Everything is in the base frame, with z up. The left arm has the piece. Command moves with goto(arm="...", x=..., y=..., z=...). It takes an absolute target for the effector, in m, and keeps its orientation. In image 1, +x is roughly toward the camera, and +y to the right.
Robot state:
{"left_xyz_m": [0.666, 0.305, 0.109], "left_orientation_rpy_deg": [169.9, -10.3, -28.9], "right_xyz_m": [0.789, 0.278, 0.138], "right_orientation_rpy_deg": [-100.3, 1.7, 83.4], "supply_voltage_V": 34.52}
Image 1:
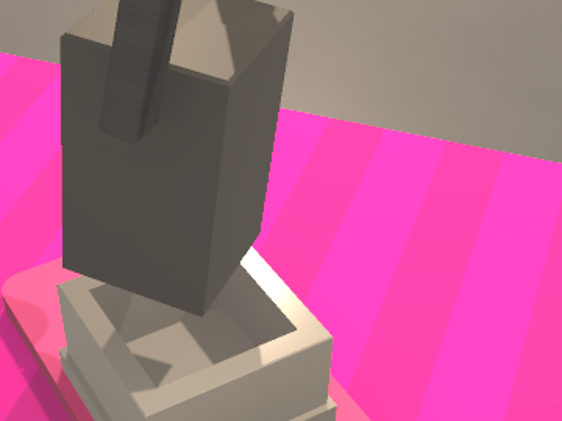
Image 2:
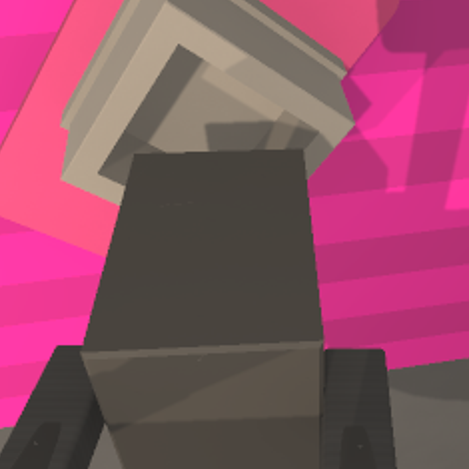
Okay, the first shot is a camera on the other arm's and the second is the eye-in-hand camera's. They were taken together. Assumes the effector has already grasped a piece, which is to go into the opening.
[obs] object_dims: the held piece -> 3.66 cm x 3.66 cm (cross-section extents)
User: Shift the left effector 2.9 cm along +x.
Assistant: goto(arm="left", x=0.695, y=0.305, z=0.109)
